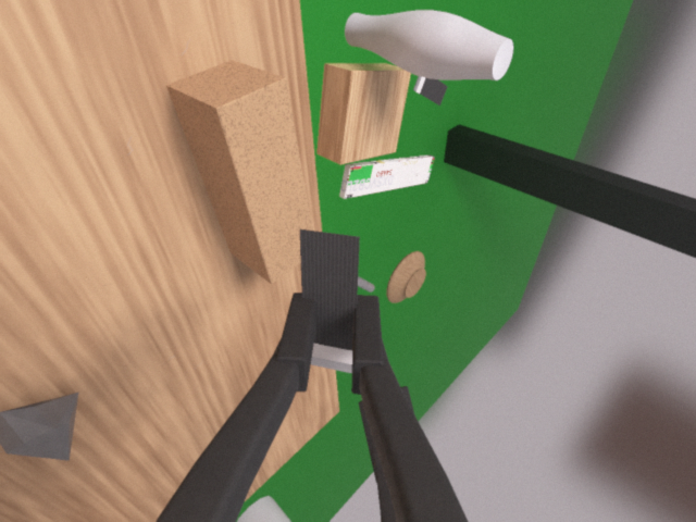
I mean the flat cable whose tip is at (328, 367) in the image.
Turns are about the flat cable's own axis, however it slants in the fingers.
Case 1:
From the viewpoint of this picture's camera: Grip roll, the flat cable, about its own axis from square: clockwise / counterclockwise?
clockwise
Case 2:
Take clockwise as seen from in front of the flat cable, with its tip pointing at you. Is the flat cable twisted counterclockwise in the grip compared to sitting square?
yes
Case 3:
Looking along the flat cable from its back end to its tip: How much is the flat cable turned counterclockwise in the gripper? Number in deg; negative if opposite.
-14
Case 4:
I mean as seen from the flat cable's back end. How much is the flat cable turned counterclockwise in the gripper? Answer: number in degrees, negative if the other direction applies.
-14
